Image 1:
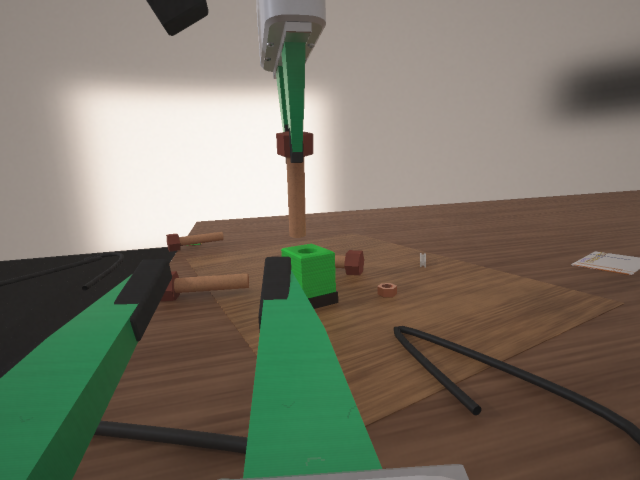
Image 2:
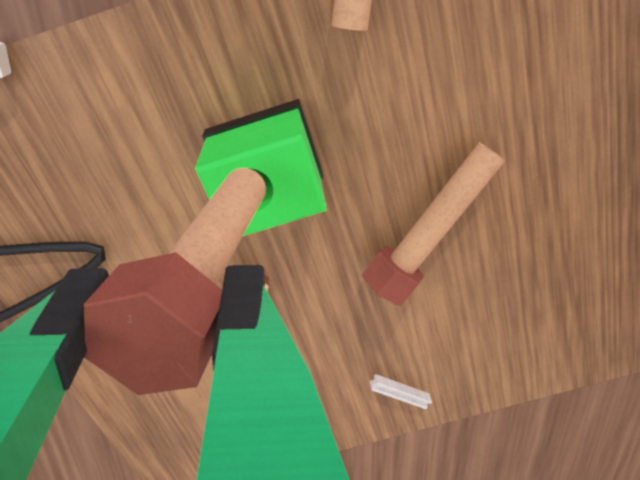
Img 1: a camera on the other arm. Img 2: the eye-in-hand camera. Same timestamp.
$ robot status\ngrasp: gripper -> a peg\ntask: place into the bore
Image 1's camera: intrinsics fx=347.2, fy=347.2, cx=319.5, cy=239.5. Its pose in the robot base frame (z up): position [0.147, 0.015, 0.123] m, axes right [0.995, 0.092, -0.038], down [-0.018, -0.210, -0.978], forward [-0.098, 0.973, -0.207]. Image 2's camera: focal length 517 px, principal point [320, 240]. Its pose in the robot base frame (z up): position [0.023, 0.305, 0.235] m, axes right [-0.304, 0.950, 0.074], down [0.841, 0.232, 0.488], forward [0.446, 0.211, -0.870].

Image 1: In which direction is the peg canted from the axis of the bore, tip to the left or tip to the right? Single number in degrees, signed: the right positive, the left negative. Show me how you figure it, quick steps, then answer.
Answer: Tip at [297, 234]
50 mm back along its center line: [296, 179]
If it were straight, that would be at [294, 177]
The difference has a component of 1.4 px to the right
At about 1.18 px/mm, that's 1.4 / 1.18 = 1.2 mm
Its tail end leans asin(1.2 / 50) = 1° that way, so its tip points to the left
So: -1
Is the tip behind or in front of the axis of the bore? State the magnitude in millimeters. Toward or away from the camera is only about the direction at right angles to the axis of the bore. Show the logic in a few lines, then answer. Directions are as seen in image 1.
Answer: Image 1: tip at [297, 234], bore at [307, 250]
Image 2: tip at [245, 187], bore at [249, 190]
Let g be the gap along the axis, d the offset away from image 1's camera, and s the offset to the right in image 1
s ≈ -8.1 mm
In image 1 it looks 14.7 mm out along the axis: 0.97 g + 0.24 d = 14.7
In image 2 it looks -1.5 mm across the axis (right is positive): 1.0 d + 0.01 s = -1.5
Solving: g = 15.5 mm, d = -1.4 mm
So: in front, 1.4 mm
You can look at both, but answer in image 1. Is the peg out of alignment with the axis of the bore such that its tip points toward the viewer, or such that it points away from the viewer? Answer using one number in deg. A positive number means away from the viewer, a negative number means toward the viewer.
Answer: +11
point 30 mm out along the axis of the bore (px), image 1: [305, 218]
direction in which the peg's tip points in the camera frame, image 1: [0.00, 0.92, 0.40]
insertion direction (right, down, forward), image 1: [0.04, 0.98, 0.21]
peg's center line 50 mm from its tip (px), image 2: [199, 259]
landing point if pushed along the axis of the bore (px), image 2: [247, 171]
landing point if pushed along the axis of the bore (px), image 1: [298, 251]
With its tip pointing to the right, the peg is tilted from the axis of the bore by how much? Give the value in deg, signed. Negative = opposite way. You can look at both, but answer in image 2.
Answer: +11
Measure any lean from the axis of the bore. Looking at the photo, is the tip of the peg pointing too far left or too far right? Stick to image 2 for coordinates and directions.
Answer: It's pointing too far right.
